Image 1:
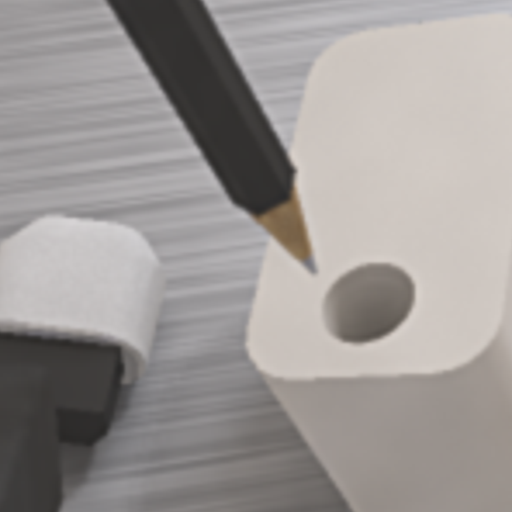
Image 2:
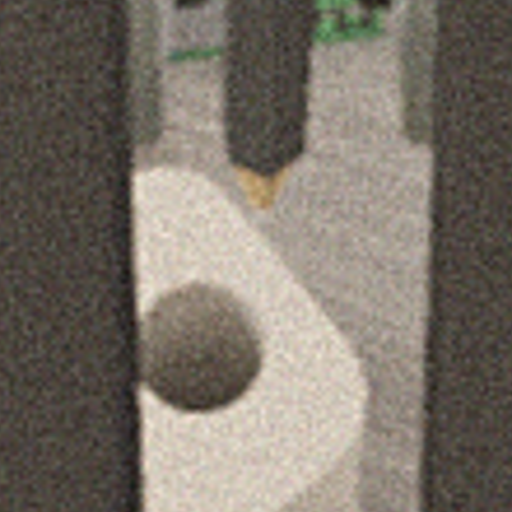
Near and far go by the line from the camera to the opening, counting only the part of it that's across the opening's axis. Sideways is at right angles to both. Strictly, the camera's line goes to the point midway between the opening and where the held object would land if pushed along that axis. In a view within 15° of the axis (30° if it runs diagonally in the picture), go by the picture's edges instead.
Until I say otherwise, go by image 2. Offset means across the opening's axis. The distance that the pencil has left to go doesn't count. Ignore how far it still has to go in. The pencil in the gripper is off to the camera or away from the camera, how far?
Away from the camera, 5.5 mm.
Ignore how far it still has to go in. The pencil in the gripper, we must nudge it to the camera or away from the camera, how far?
To the camera, 5.5 mm.
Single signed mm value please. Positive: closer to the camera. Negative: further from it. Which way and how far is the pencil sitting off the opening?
-5.5
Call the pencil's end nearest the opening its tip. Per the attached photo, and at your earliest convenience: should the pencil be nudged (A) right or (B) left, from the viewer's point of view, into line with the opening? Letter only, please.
B
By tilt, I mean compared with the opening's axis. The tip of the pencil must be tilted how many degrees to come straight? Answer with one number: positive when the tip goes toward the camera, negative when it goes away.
-2°
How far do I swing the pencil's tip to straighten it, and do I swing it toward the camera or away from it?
2°, away from the camera
